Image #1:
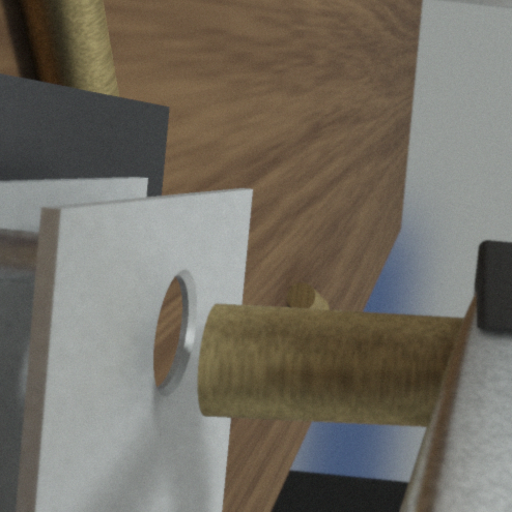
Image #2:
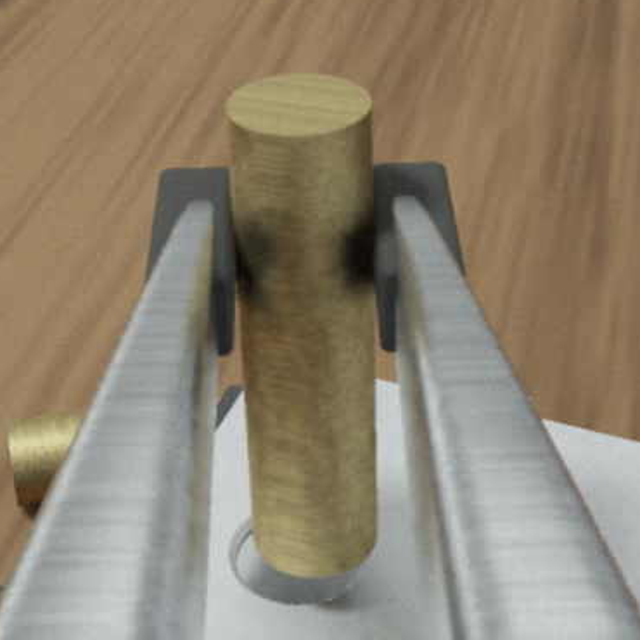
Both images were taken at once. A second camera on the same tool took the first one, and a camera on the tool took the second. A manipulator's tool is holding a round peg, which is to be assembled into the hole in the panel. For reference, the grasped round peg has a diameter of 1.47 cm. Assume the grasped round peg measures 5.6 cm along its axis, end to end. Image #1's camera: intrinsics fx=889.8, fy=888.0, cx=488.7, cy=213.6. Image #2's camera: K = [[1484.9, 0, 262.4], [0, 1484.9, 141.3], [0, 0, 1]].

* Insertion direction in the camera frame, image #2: [0.03, 0.86, 0.51]
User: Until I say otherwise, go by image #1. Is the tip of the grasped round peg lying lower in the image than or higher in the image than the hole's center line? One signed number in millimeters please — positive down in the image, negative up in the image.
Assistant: +3.0
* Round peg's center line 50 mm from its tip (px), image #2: x=300, y=152
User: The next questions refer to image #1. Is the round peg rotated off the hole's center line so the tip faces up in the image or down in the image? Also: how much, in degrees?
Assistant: Down, 3°
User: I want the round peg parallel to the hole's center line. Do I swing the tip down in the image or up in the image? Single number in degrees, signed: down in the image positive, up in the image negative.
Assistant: -3
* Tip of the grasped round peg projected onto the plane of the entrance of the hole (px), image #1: x=171, y=355
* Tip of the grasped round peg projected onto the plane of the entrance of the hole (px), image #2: x=316, y=565
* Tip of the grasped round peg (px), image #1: x=211, y=359
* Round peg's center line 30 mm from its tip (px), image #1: x=440, y=371
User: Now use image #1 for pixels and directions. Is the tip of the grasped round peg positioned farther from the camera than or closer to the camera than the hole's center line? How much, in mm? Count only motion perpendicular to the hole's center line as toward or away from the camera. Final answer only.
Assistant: Closer, 0.5 mm
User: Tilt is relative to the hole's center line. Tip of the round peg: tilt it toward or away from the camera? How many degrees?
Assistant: Away, 3°
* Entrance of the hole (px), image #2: x=298, y=551
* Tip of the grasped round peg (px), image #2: x=315, y=533
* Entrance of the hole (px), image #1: x=176, y=332
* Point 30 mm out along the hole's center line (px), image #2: x=291, y=354
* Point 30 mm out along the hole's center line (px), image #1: x=403, y=355
